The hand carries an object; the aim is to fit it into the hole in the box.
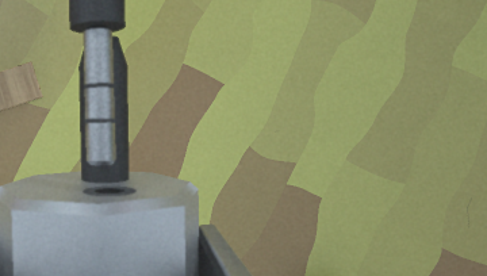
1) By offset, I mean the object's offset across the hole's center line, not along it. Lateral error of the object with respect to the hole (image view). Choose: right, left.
Left

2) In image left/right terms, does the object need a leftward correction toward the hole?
No

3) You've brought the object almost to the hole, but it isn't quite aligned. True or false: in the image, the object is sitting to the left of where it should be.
True

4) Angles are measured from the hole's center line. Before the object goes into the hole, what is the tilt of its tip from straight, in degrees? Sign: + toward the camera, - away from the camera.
+4°

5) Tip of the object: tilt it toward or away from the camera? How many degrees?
Away, 4°

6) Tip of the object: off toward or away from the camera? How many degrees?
Toward, 4°
